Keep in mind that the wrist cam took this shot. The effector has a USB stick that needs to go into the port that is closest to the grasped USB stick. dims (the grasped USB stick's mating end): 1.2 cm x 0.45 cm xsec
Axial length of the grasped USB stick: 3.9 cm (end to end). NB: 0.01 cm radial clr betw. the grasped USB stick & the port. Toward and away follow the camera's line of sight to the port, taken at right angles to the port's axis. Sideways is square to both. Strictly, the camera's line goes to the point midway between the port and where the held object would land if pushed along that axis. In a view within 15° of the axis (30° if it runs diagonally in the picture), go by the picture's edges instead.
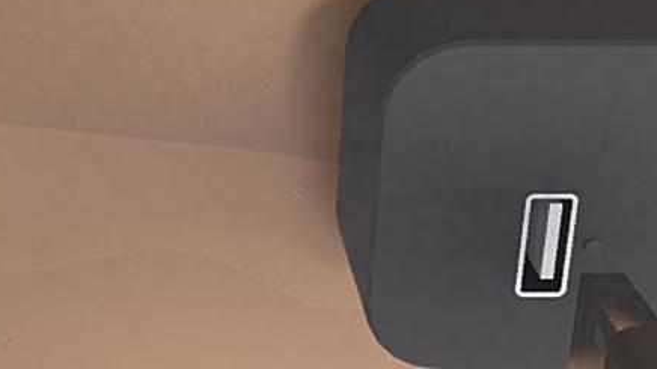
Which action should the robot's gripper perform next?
It's lined up and straight, so slide it straight in.

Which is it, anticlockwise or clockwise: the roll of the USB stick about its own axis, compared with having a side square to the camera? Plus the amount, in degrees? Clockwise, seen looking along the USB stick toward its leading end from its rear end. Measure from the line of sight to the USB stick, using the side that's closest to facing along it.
Clockwise, 34°
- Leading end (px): (595, 323)
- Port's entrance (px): (546, 245)
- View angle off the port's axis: 39°
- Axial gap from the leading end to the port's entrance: 1.34 cm
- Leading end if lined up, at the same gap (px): (596, 323)
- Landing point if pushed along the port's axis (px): (545, 246)
